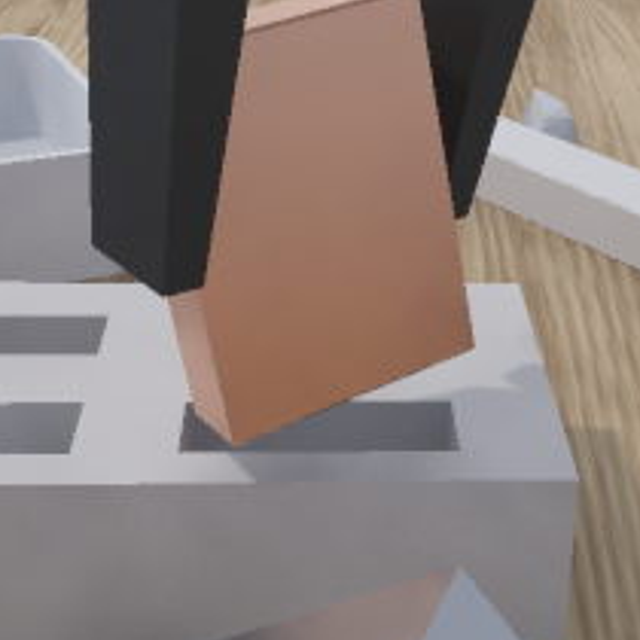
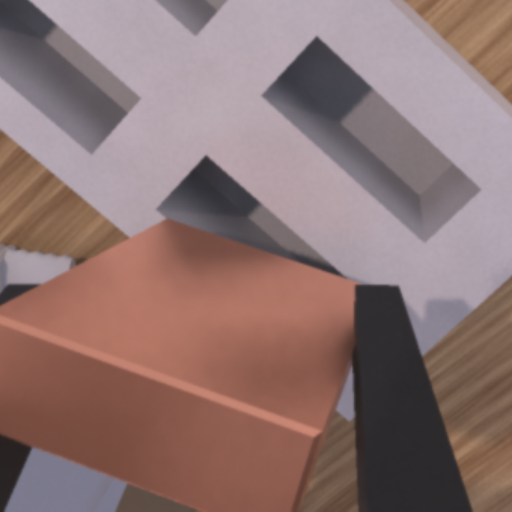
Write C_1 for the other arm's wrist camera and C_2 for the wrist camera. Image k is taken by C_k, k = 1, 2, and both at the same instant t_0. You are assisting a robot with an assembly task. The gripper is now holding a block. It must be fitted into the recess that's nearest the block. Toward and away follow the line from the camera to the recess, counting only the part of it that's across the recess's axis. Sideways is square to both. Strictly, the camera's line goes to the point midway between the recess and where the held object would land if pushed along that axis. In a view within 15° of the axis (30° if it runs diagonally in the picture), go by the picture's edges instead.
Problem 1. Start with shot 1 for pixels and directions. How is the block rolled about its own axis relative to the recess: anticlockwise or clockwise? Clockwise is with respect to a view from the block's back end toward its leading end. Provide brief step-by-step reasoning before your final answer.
Across its leading end, its midline runs from [218, 431] to [448, 339]
Matched to the recess, that would run from [208, 406] to [467, 361]
So it's rolled about 27° anticlockwise
Answer: anticlockwise
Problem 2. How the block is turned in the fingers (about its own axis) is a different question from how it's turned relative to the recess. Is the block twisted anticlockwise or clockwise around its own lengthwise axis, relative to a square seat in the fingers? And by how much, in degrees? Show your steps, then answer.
Across its leading end, its midline runs from [218, 431] to [448, 339]
Square in the fingers, that would run from [239, 442] to [426, 331]
So it's rolled about 16° clockwise
Answer: 16° clockwise
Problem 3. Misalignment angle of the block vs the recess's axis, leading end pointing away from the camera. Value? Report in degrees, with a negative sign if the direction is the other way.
-4
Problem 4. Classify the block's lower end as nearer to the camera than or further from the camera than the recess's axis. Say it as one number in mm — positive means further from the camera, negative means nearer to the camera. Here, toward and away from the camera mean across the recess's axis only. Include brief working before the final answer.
Shot 1: leading end at [338, 383], recess at [319, 426]
Shot 2: leading end at [260, 287], recess at [262, 253]
Let g be the gap along the axis, d the offset away from shot 1's camera, and s the offset to the right in shot 1
s ≈ 2.5 mm
In shot 1 it looks 5.8 mm out along the axis: 0.86 g + 0.51 d = 5.8
In shot 2 it looks 5.5 mm out along the axis: 0.43 g - 0.83 d + 0.35 s = 5.5
Solving: g = 7.7 mm, d = -1.6 mm
Answer: -1.6
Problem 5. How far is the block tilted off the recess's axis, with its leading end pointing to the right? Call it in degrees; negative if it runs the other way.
+11
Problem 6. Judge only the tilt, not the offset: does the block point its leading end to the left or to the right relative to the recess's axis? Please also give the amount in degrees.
11° right
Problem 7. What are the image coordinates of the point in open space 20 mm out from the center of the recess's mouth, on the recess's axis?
[320, 298]
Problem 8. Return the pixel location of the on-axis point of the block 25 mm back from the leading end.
[304, 215]
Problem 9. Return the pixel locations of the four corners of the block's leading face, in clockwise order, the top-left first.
[202, 417], [427, 328], [470, 351], [236, 446]
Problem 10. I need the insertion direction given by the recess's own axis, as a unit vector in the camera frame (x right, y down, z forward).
[-0.04, 0.91, 0.42]
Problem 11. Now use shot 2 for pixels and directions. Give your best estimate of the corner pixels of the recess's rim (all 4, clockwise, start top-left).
[206, 154], [368, 296], [316, 345], [155, 209]
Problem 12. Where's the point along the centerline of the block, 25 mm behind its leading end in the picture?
[214, 338]
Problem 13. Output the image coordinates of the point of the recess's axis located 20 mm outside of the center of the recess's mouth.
[242, 306]
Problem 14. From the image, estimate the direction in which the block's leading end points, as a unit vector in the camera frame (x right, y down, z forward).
[0.14, -0.09, 0.99]
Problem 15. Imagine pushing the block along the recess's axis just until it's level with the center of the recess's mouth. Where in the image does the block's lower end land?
[267, 268]
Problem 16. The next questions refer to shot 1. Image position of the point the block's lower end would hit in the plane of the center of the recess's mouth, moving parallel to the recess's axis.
[337, 431]
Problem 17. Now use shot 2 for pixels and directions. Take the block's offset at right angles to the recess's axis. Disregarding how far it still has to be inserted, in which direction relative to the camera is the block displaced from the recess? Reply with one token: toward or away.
away
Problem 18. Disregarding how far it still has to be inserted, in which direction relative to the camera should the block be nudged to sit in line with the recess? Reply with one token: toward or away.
toward
